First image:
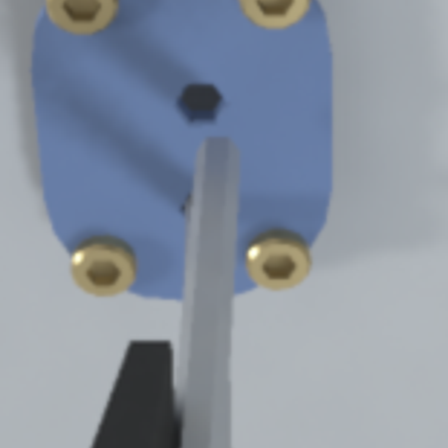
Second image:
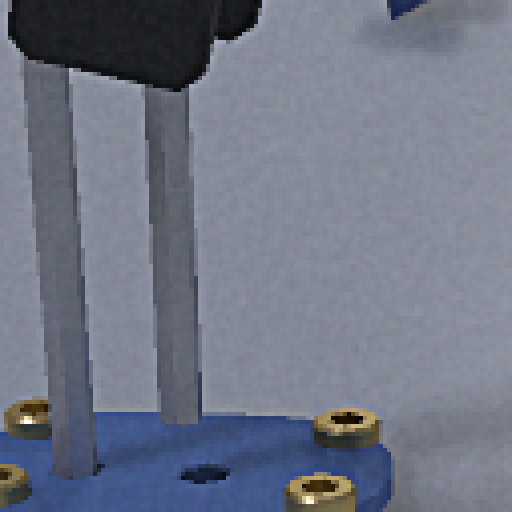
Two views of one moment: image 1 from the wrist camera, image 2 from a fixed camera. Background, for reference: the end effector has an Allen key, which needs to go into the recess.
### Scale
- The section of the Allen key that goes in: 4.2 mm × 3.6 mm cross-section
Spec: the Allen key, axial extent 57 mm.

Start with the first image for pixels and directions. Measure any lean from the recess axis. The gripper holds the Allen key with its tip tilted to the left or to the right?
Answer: The tip is tilted to the right.

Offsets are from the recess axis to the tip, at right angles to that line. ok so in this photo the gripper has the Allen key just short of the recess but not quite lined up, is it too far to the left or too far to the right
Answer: too far to the right

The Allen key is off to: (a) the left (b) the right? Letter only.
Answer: b

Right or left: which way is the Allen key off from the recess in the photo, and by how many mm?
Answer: Right, 1.6 mm

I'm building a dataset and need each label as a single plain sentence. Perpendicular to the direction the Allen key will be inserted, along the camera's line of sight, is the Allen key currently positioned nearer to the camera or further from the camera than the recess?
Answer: It is positioned further from the camera.

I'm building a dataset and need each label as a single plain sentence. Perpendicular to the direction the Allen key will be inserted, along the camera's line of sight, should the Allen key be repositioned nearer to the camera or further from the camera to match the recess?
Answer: It should be repositioned nearer to the camera.
